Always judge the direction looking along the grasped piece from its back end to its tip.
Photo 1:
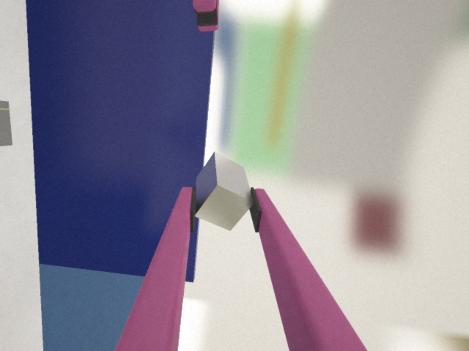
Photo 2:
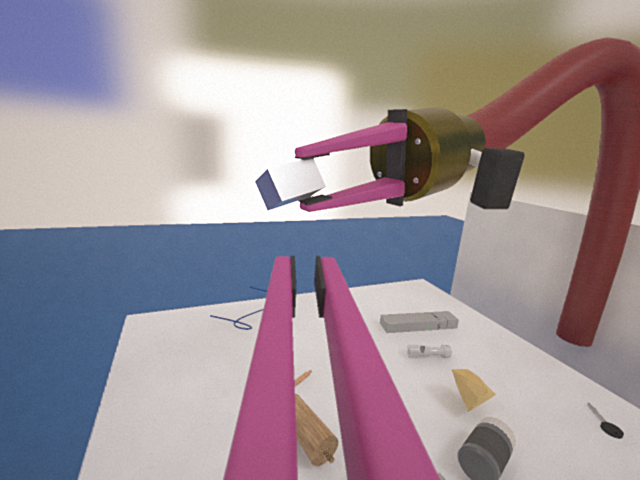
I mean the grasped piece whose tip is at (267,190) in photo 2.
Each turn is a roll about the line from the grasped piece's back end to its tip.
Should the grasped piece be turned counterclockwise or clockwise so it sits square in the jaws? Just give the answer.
counterclockwise

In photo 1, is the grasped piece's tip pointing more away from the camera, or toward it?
away
